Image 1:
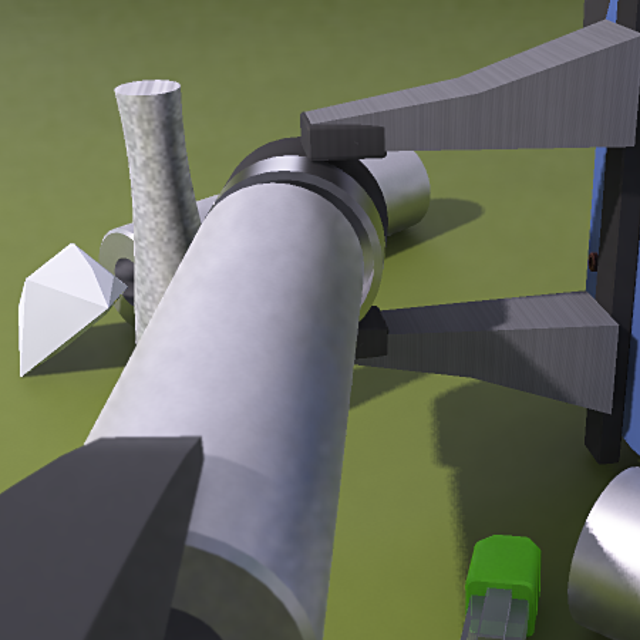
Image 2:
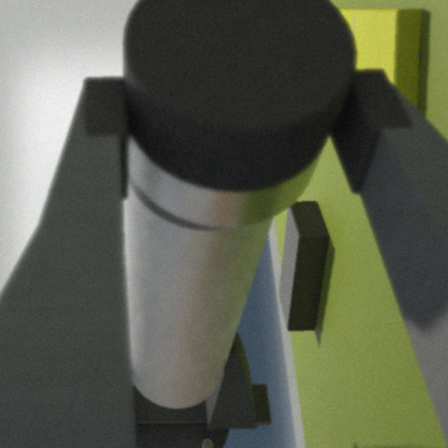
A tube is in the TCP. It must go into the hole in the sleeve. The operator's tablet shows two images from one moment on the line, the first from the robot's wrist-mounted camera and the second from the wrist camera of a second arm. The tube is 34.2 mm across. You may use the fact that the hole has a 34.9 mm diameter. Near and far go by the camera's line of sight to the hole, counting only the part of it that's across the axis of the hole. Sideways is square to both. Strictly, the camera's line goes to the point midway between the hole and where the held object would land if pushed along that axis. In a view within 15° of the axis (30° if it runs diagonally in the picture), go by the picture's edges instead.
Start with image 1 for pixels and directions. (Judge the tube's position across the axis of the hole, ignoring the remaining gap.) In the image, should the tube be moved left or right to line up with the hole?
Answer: Right
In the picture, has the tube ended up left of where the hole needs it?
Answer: Yes
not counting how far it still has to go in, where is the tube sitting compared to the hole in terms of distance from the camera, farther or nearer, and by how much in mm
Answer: nearer, 1 mm
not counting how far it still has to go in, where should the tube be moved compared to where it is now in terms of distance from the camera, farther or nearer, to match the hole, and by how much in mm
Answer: farther, 1 mm
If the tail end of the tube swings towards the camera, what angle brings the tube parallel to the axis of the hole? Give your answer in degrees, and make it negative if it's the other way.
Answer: 0
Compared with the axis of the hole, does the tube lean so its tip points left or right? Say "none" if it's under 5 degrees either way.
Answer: none
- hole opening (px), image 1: [290, 262]
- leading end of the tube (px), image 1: [279, 266]
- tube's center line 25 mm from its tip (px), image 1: [264, 313]
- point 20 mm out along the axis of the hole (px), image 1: [278, 296]
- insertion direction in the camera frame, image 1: [-0.01, -0.46, 0.89]
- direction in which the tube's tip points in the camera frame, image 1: [-0.03, -0.47, 0.88]
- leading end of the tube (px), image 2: [204, 159]
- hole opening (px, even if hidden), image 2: [218, 142]
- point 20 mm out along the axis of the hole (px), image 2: [208, 194]
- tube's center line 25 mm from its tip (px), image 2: [195, 219]
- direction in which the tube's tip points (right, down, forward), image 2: [-0.04, -0.60, -0.80]
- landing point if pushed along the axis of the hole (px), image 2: [208, 137]
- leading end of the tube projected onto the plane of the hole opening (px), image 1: [283, 253]
